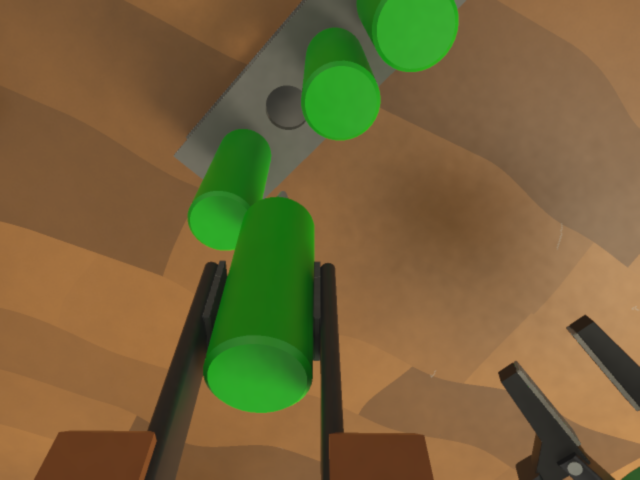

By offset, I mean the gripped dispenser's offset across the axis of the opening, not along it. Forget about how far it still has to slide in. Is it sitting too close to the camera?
No
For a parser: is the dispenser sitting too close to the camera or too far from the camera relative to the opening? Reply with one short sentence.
It is too far from the camera.
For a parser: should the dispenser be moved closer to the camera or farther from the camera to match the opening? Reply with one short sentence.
It should be moved closer to the camera.
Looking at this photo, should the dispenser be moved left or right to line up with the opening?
It should be moved left.
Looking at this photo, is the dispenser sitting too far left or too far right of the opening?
It's sitting too far right.
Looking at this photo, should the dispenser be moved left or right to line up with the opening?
It should be moved left.
